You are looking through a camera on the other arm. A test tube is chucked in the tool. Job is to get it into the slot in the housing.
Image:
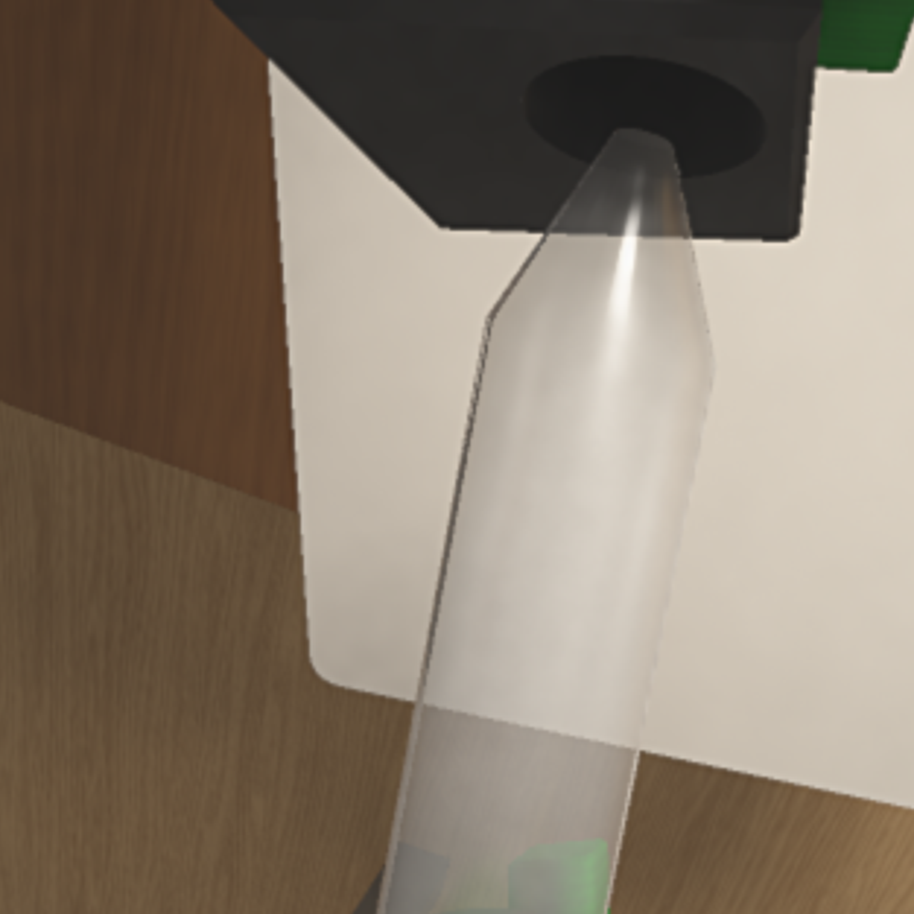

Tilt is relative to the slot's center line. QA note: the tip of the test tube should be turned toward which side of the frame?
Left
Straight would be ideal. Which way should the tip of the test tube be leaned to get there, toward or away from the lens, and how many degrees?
Away from the lens, 13°
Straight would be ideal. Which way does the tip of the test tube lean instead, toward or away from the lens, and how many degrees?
Toward the lens, 13°
